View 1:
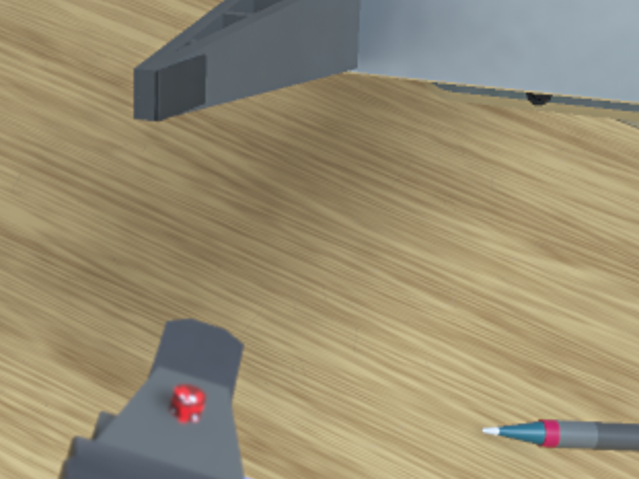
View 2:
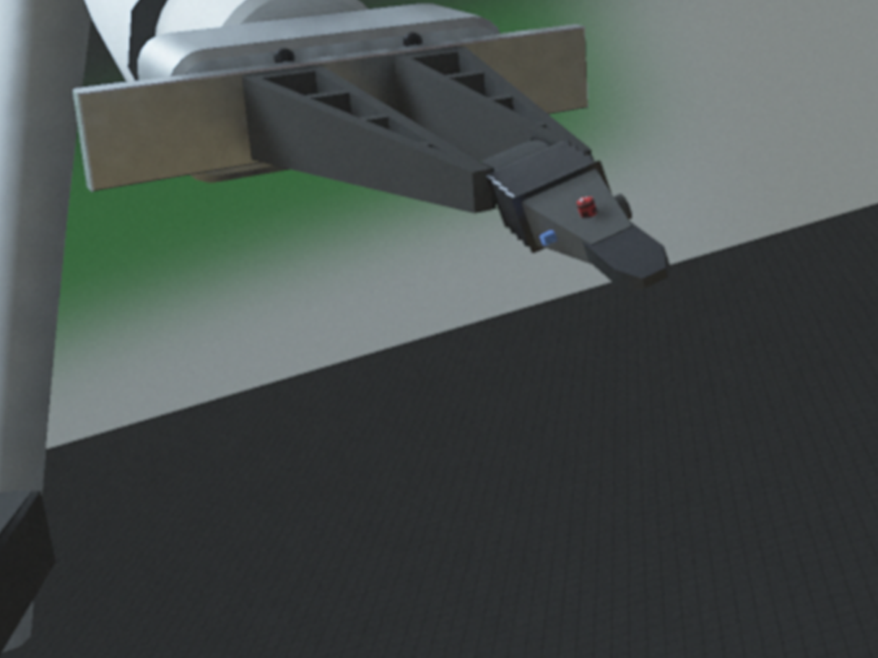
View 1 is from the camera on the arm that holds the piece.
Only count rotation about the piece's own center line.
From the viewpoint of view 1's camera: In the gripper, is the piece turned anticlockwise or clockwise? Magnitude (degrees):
Clockwise, 16.3 degrees

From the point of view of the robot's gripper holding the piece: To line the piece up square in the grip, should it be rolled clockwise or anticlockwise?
Anticlockwise

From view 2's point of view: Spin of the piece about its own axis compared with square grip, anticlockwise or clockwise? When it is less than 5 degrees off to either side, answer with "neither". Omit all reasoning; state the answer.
Anticlockwise

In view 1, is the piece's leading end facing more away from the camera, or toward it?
Away
